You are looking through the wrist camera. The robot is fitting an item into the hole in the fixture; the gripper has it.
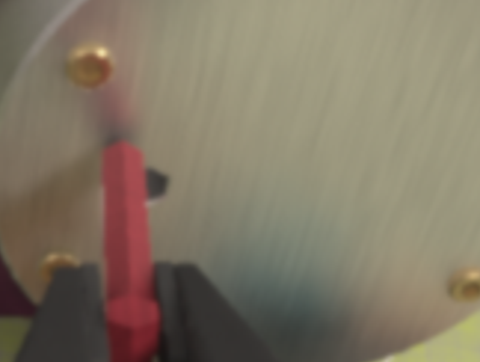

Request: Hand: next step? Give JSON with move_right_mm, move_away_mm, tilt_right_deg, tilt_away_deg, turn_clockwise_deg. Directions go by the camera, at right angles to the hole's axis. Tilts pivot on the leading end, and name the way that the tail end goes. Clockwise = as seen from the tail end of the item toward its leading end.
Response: {"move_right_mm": 2.8, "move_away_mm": 7.6, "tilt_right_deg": 3, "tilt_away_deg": 11, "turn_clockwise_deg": 5}
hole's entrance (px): (146, 187)
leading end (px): (121, 160)
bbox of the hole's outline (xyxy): [125, 169, 168, 204]
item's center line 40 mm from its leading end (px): (130, 329)
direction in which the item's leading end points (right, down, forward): [0.05, -0.51, 0.86]
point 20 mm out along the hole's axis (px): (163, 284)
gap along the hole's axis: 2 mm
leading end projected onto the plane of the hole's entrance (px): (120, 148)
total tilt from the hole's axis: 11.4 degrees
